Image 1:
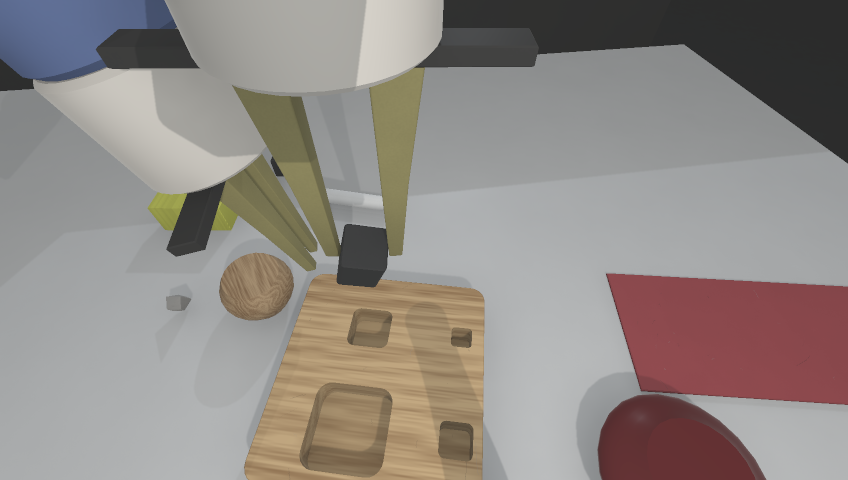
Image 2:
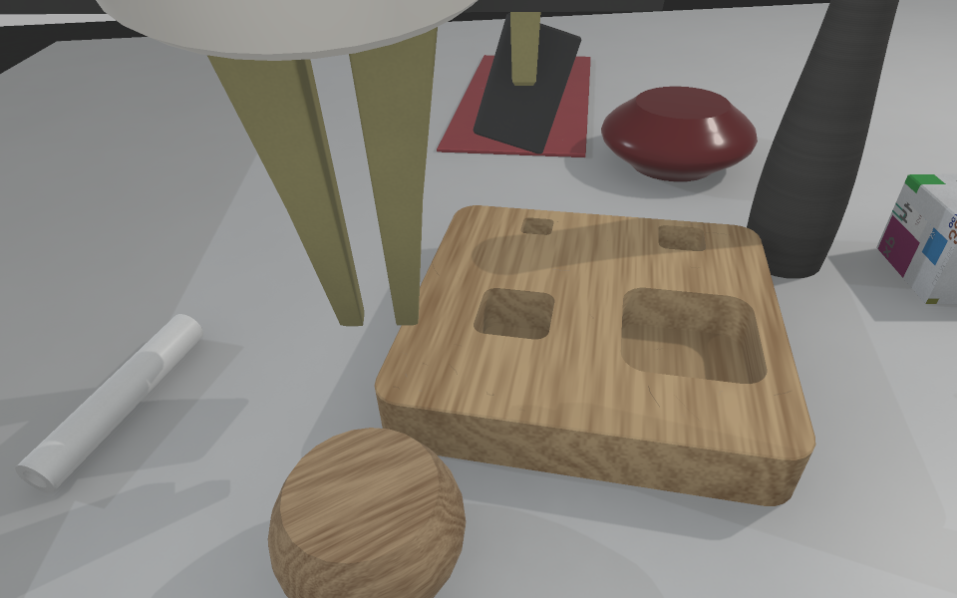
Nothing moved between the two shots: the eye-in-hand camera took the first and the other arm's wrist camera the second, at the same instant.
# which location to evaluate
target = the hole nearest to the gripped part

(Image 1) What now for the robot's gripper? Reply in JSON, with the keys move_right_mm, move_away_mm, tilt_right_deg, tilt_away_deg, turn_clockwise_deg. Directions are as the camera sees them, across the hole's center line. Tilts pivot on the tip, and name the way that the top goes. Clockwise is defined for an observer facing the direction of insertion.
{"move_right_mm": -1.2, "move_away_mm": -2.4, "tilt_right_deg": -9, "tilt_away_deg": 21, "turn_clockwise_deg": 8}
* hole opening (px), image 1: (370, 327)
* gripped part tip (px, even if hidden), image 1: (358, 267)
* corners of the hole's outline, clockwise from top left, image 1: (355, 307), (393, 311), (386, 348), (345, 344)
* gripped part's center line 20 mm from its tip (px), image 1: (362, 255)
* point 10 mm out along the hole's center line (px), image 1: (368, 320)
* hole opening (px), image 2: (514, 312)
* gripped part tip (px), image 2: (507, 138)
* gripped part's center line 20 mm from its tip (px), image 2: (528, 72)
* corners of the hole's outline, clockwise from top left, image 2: (485, 286), (556, 293), (547, 340), (470, 332)
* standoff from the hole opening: 68 mm
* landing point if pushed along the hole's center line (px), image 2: (507, 311)
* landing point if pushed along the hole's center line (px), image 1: (371, 323)
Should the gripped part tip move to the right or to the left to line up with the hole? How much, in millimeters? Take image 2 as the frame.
right, 3 mm
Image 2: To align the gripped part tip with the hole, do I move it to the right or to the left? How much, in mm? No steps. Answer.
right, 3 mm
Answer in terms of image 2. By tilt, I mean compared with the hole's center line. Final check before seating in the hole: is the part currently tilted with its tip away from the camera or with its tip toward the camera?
It is tilted with its tip 15° toward the camera.
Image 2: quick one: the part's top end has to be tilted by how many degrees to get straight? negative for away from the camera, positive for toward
+15°
